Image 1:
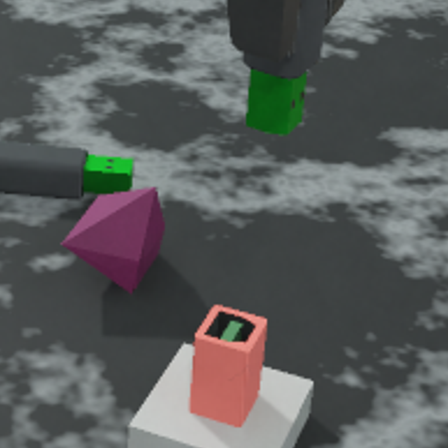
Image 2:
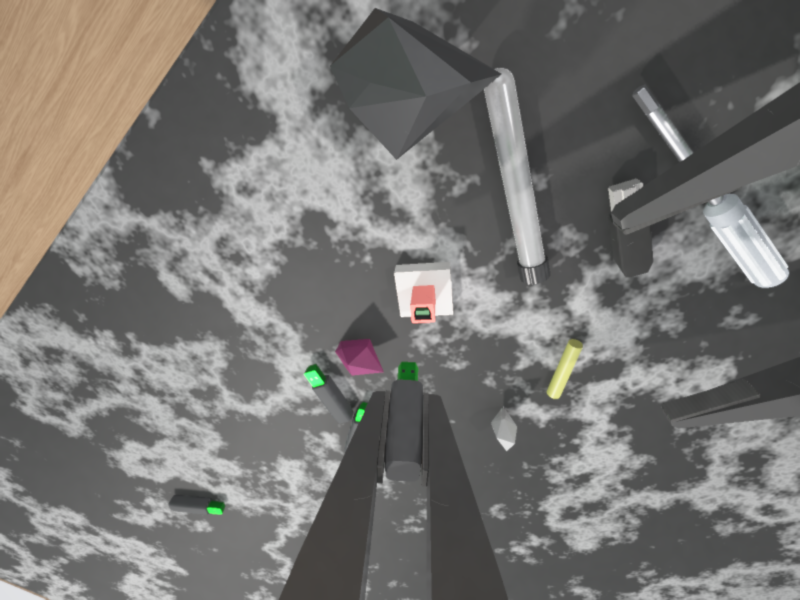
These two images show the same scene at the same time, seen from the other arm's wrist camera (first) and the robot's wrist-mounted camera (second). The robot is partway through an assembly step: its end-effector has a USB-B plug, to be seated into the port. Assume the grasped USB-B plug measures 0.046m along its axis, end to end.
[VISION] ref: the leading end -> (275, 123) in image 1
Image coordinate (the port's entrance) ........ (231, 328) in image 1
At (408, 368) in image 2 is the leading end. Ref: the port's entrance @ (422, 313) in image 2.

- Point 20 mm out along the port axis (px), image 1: (240, 237)
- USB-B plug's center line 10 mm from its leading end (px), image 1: (280, 71)
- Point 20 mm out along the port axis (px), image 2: (420, 339)
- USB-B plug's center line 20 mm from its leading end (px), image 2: (406, 406)
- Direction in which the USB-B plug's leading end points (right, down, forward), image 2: [0.05, -0.54, 0.84]
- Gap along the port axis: 42.4 mm
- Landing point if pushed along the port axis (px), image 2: (415, 308)
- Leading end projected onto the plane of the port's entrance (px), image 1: (253, 323)
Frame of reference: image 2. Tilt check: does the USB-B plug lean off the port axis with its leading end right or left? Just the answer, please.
Left
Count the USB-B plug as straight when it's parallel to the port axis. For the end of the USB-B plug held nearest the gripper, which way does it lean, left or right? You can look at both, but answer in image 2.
right
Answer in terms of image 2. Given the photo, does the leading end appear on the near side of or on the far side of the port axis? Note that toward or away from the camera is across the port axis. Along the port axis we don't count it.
Near side
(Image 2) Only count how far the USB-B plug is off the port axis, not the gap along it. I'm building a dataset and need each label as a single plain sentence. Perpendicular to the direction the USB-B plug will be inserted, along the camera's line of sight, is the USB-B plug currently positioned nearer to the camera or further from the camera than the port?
It is positioned nearer to the camera.
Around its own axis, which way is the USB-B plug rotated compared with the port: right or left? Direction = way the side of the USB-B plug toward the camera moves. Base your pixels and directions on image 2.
Right
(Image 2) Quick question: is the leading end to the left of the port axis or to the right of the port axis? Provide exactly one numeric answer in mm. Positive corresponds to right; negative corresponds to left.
-3.6
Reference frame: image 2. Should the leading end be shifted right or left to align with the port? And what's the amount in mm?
3.6 mm right
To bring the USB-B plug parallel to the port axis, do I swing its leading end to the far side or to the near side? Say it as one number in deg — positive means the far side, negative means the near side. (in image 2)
-0.8
